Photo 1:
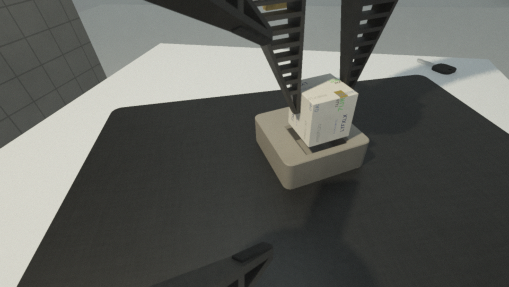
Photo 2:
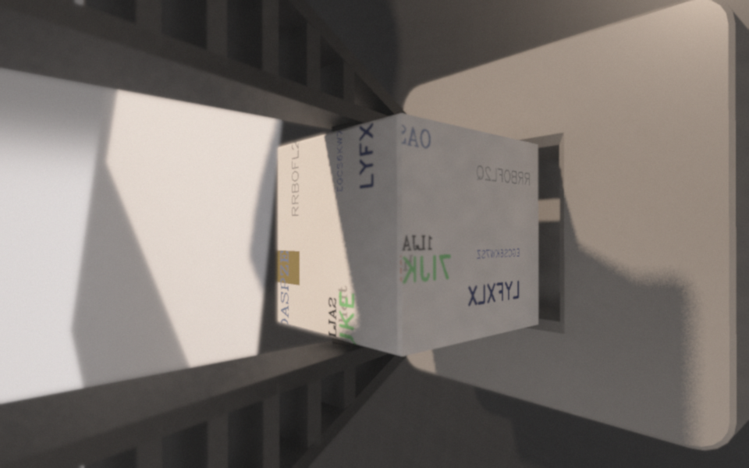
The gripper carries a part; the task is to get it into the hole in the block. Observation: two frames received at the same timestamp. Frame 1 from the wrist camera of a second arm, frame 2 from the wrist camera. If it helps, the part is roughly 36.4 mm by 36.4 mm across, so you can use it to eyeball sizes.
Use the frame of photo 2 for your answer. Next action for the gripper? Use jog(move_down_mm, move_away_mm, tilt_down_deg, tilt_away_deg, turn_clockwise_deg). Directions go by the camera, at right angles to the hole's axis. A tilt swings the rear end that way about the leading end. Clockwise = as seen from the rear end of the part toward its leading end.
jog(-0.2, -0.1, 0, 0, 0)
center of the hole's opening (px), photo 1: [316, 133]
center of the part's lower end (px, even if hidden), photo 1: [317, 129]
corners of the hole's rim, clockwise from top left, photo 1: [287, 127], [323, 117], [347, 140], [307, 153]
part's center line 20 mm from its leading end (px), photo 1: [319, 109]
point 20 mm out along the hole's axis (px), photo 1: [318, 114]
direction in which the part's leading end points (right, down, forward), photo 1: [0.05, 0.76, 0.65]
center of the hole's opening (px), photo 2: [480, 233]
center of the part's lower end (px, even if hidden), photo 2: [467, 234]
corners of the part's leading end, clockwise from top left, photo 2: [412, 166], [537, 147], [537, 321], [412, 302]
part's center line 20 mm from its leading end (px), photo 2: [406, 234]
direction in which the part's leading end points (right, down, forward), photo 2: [0.75, 0.00, 0.66]
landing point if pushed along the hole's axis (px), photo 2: [480, 234]
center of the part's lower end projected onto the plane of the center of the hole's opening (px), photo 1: [316, 133]
